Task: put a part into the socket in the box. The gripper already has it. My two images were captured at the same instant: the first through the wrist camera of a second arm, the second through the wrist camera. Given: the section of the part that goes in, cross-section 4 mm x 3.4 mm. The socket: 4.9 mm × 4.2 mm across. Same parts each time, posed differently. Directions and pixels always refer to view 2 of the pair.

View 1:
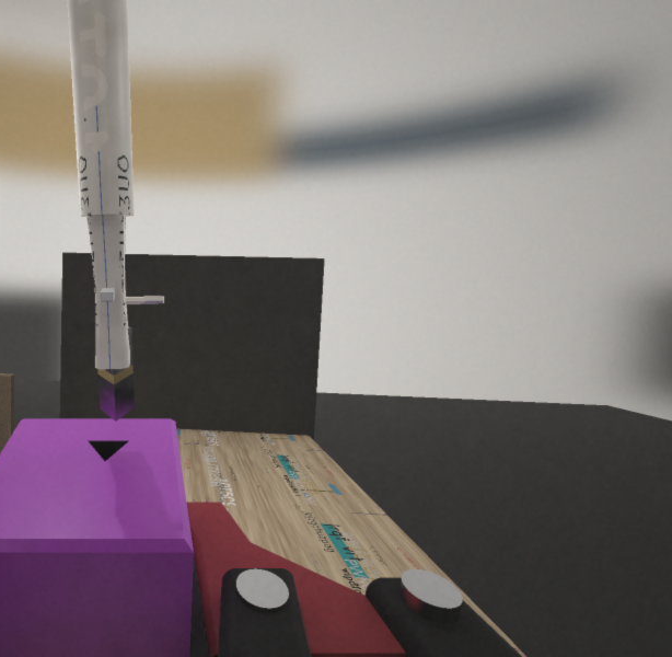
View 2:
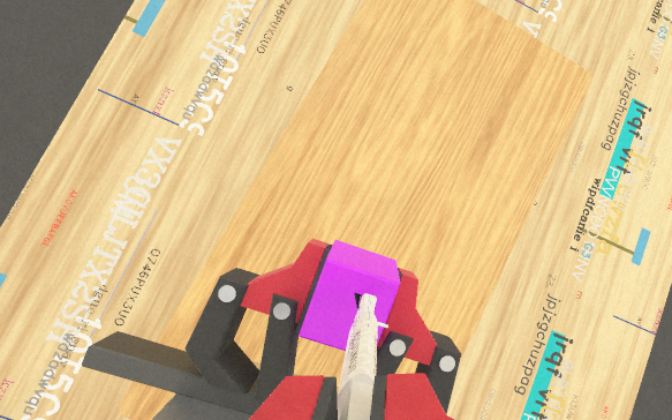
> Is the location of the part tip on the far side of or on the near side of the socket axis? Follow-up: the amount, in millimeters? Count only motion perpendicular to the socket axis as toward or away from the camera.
0.8 mm to the near side
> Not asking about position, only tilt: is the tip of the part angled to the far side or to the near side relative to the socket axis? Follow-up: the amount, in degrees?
2 degrees to the far side
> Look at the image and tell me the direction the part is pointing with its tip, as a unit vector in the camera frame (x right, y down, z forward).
[-0.08, -0.04, 1.00]

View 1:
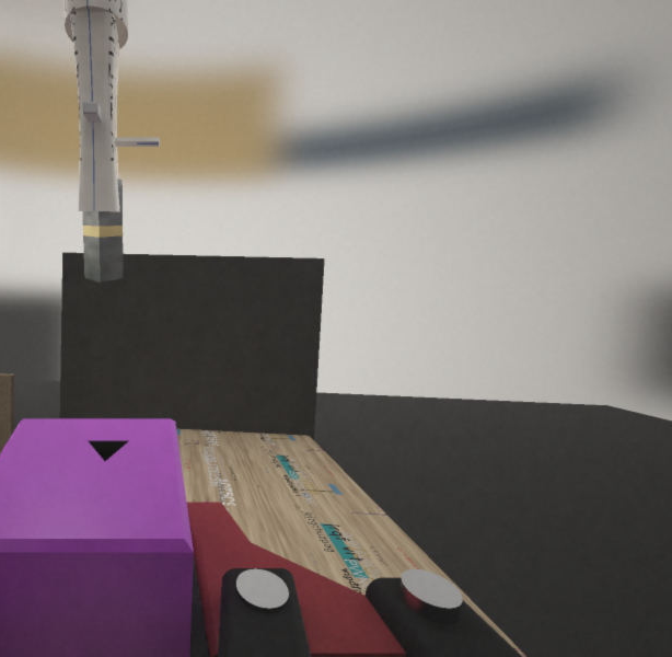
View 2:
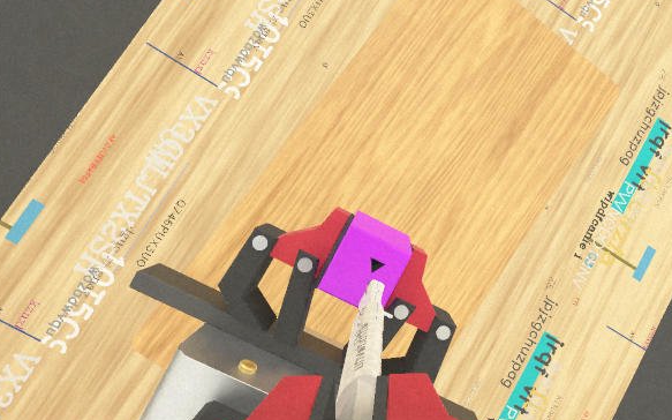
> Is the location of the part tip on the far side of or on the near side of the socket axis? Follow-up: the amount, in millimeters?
0.0 mm
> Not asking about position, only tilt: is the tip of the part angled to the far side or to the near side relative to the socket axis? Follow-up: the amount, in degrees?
0 degrees
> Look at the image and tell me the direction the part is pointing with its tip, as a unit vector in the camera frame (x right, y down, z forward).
[-0.05, -0.12, 0.99]
